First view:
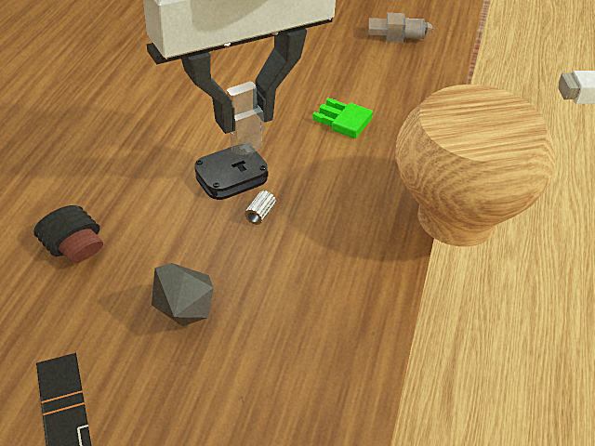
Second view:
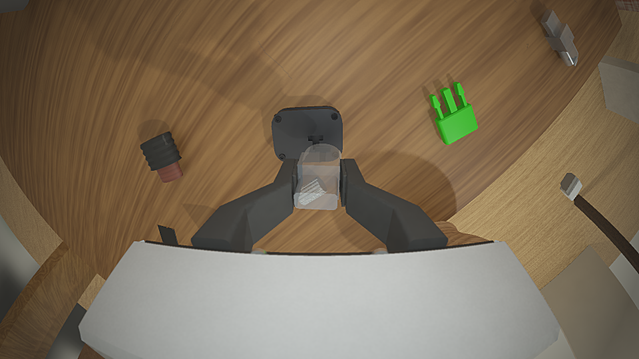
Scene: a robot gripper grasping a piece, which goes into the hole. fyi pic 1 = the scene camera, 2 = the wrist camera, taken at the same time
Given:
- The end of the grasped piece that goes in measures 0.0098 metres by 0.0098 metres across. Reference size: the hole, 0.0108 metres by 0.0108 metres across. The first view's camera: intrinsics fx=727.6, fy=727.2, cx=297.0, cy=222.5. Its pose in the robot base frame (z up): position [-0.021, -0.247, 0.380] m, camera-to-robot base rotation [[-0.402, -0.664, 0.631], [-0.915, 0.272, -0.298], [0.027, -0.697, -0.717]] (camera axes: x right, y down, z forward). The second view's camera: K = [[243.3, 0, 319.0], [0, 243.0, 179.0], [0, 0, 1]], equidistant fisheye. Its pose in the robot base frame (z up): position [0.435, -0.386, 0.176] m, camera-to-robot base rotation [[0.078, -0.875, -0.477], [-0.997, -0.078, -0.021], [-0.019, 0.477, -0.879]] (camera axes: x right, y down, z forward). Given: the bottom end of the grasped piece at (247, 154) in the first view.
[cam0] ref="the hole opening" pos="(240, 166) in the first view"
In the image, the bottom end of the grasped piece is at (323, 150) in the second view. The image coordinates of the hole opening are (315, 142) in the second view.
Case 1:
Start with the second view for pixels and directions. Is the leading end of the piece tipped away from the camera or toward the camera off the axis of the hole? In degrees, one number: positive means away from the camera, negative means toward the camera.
0
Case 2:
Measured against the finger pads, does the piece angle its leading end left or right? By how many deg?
right, 4°
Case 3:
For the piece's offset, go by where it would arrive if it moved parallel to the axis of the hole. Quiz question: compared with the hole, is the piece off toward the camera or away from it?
Away from it
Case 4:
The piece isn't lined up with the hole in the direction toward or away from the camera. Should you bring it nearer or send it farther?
Nearer
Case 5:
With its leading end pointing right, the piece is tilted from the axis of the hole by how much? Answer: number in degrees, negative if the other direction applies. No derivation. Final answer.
+3
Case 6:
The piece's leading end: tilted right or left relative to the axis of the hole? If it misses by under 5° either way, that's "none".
none
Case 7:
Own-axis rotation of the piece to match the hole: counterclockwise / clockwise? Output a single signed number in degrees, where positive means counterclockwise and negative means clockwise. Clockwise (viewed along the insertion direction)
+3
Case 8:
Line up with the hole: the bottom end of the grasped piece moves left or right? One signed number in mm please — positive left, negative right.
+5.7
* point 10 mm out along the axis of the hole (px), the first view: (240, 156)
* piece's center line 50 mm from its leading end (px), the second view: (317, 188)
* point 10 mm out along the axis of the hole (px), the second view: (315, 147)
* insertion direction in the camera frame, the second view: [0.02, -0.48, 0.88]
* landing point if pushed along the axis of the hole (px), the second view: (323, 145)
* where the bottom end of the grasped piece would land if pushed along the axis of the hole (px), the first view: (248, 166)
